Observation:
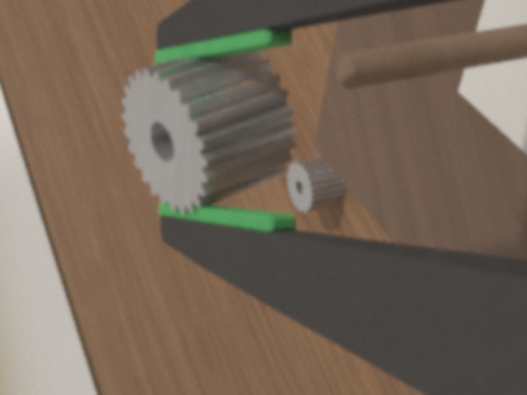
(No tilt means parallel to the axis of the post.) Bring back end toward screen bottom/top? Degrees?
Toward screen top, 8°
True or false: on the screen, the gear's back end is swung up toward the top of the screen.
False
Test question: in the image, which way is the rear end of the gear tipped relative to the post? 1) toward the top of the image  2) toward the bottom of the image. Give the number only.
2
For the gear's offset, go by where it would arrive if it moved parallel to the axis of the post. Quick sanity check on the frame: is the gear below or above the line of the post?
Below
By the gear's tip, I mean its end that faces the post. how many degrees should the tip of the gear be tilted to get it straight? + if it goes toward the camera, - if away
+10°
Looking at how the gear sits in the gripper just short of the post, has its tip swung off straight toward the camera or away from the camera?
Its tip has swung 10° away from the camera.
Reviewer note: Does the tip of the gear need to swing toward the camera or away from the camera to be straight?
The tip needs to swing 10° toward the camera.
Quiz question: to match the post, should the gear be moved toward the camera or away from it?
Toward it
